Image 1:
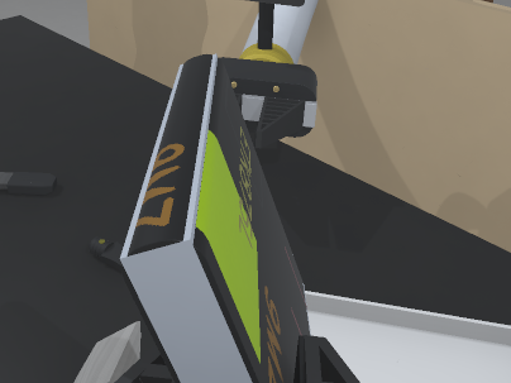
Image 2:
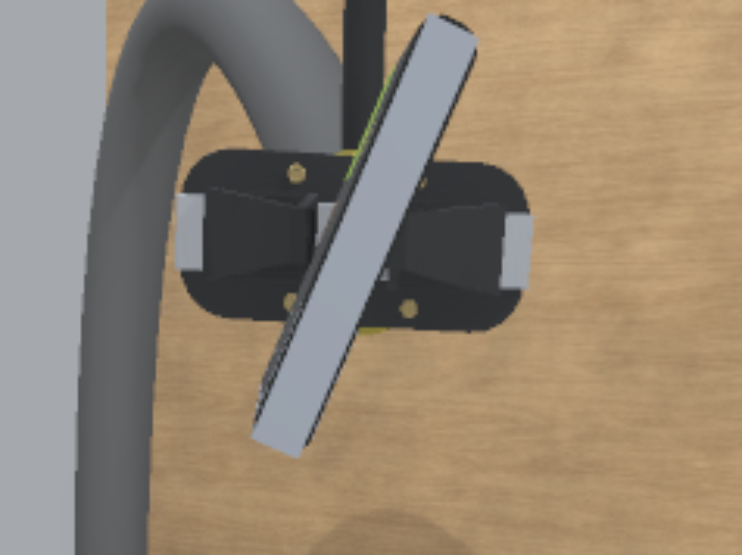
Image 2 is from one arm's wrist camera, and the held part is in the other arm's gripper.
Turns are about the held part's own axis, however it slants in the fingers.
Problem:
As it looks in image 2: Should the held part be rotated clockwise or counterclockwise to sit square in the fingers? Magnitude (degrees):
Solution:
counterclockwise, 21 degrees
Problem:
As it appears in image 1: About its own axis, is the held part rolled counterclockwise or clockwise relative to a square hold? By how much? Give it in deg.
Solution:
counterclockwise, 21 degrees
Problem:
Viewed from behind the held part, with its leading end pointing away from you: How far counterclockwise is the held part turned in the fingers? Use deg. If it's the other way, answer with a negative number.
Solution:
+21
